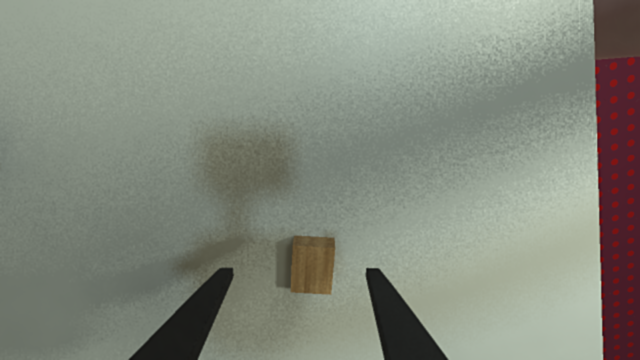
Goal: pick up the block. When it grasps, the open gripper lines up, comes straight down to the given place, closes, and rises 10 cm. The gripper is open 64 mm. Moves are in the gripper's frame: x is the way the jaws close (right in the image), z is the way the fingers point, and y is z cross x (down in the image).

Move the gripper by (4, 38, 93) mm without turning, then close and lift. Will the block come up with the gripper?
Yes

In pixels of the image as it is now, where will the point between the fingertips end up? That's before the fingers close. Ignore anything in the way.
(312, 249)

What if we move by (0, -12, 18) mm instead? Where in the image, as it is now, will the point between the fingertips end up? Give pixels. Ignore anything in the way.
(301, 233)

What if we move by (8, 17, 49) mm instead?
(317, 253)

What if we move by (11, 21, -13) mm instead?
(322, 326)

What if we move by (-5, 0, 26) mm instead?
(294, 246)
